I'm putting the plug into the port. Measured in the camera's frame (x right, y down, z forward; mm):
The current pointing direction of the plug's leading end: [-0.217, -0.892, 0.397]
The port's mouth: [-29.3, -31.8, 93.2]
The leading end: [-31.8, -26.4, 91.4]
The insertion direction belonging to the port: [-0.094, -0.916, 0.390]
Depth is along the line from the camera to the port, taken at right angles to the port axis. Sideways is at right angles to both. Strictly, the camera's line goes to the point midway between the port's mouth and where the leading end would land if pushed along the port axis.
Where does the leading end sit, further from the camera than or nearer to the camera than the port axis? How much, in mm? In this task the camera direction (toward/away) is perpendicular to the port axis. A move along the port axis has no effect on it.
further, 1 mm
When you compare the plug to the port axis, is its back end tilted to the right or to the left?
right
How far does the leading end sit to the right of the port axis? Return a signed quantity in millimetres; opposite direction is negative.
-3
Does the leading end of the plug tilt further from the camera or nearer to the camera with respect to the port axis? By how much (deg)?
further, 3 degrees
